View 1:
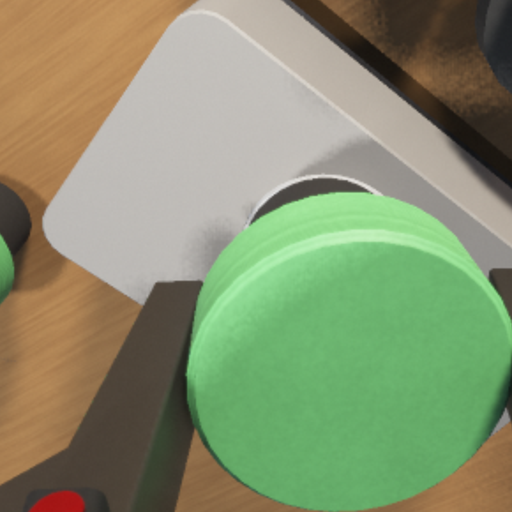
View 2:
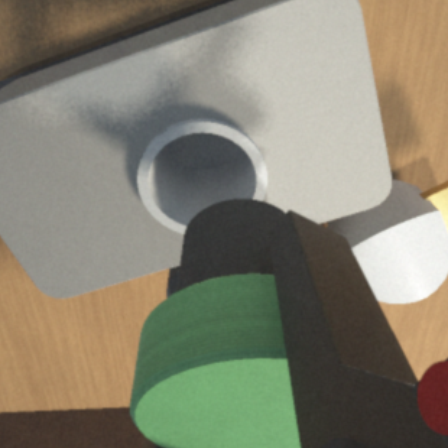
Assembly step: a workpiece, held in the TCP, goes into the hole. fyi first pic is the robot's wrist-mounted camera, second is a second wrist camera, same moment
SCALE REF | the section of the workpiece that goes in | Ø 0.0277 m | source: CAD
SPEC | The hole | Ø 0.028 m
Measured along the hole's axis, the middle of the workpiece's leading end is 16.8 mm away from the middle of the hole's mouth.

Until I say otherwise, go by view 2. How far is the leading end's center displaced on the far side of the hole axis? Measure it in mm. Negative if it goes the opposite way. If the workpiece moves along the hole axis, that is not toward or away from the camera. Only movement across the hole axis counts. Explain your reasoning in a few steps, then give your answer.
View 2: leading end at (240, 241), hole at (202, 183)
View 1: leading end at (322, 252), hole at (325, 258)
Let g be the gap along the axis, d the offset away from view 2's camera, and s the offset to the right in view 2
s ≈ 8.6 mm
In view 2 it looks 13.1 mm out along the axis: 0.47 g + 0.88 d - 0.07 s = 13.1
In view 1 it looks -0.8 mm out along the axis: 0.51 g - 0.56 d - 0.65 s = -0.8
Solving: g = 16.7 mm, d = 6.7 mm
Answer: 6.7
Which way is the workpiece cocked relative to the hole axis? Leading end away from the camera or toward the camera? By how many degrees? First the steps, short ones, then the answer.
If it were straight, the workpiece would be seen about 36° from end-on
It's seen about 47° from end-on
Its rear end leans 47 - 36 = 11° away from the camera, so its leading end points toward the camera
Answer: toward, 11°
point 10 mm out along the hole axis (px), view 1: (321, 286)
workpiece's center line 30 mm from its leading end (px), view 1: (347, 350)
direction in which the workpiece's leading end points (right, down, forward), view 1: [-0.12, -0.38, 0.92]
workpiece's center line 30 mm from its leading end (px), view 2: (248, 368)
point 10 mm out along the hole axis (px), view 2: (202, 202)
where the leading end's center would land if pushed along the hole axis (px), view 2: (236, 204)
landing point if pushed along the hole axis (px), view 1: (328, 208)
